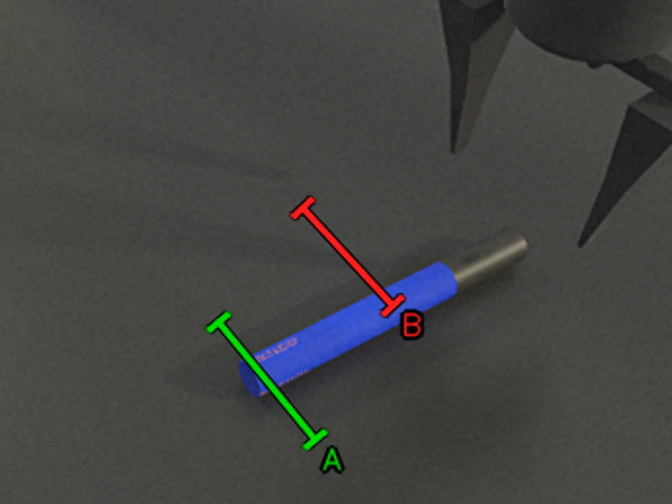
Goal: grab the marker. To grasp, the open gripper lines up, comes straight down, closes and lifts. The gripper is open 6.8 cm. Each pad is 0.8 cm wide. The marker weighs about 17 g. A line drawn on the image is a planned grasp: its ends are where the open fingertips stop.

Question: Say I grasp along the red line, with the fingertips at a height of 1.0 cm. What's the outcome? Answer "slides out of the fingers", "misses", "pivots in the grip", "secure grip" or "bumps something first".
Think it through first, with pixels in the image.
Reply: Open fingertips: (302, 207) and (392, 305)
Way in: a finger hits the marker at (389, 298).
Answer: bumps something first
